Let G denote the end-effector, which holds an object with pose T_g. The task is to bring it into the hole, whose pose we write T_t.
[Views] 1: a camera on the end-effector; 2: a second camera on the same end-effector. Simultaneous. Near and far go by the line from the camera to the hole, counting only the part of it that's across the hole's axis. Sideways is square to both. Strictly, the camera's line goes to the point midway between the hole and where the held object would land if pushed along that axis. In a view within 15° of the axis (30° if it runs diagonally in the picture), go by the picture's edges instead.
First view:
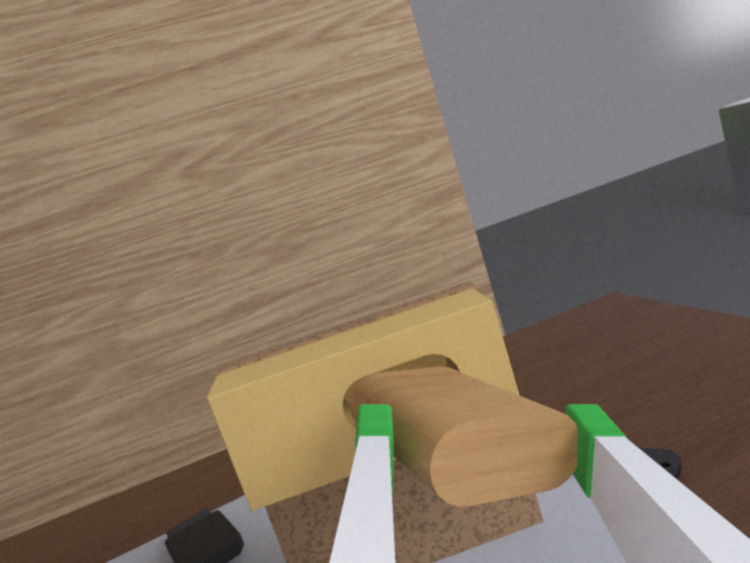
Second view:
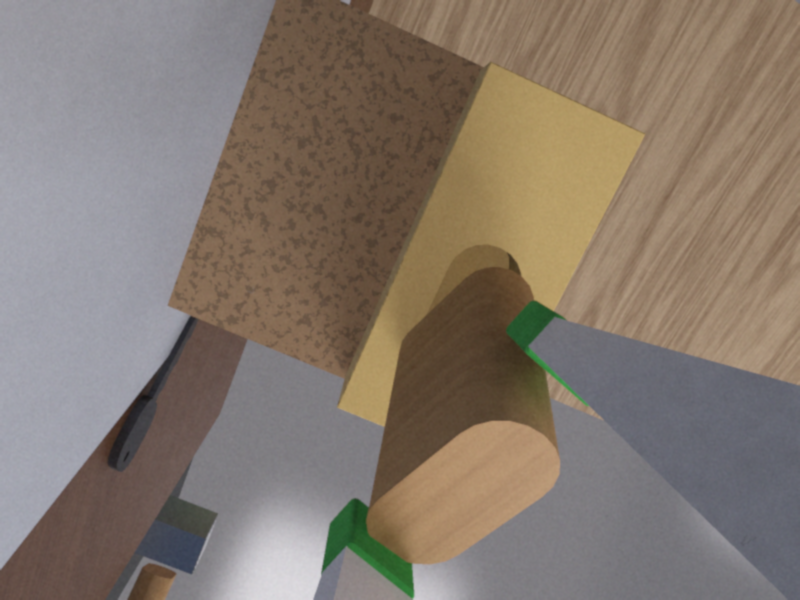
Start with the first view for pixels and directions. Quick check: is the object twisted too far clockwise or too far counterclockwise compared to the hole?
clockwise

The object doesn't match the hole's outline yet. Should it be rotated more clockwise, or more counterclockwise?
It should be rotated more counterclockwise.

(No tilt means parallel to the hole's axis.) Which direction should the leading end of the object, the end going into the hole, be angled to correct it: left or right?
right

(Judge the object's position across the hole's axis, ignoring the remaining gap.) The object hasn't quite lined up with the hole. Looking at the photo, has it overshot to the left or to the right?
It has overshot to the right.

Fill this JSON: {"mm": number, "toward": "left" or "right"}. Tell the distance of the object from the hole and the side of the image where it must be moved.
{"mm": 1.3, "toward": "left"}

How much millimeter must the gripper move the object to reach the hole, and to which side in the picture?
1.3 mm to the left
